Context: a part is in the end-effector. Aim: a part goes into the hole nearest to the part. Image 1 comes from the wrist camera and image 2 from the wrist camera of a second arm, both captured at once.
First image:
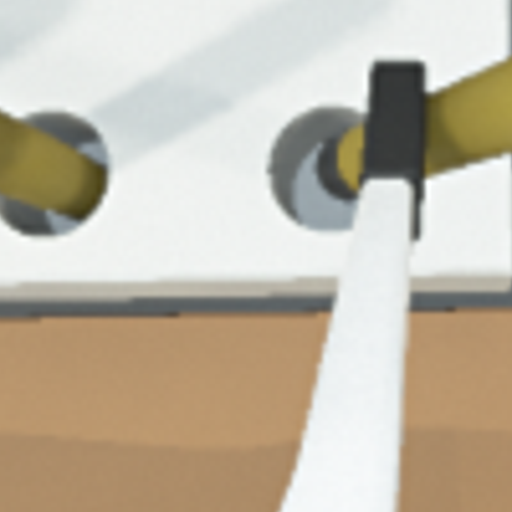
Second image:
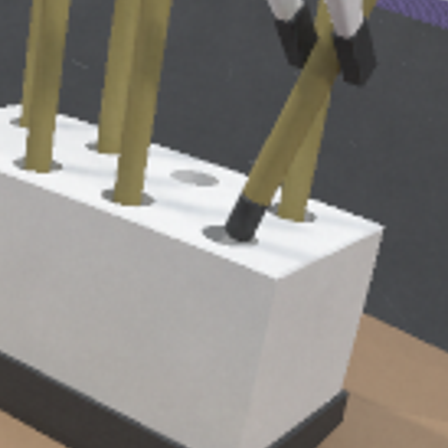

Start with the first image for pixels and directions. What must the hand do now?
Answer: Swing the part's rear end 17° to the left, pivoting on its leading end. Then push it straight in.
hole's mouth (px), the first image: (330, 168)
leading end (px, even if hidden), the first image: (346, 167)
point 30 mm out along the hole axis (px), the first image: (310, 141)
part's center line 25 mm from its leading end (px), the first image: (397, 148)
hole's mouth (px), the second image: (229, 236)
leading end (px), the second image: (236, 235)
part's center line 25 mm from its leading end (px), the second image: (276, 158)
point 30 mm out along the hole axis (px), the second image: (249, 129)
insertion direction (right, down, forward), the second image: [-0.14, 0.83, 0.54]
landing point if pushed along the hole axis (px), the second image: (236, 238)
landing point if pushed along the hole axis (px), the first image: (347, 168)
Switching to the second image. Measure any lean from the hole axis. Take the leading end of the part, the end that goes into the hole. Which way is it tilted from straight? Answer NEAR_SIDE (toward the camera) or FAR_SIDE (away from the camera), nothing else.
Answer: FAR_SIDE
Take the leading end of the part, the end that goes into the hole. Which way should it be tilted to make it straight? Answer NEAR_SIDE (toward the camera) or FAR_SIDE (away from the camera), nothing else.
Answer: NEAR_SIDE
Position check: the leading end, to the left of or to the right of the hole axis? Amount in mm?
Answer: 1.8 mm right
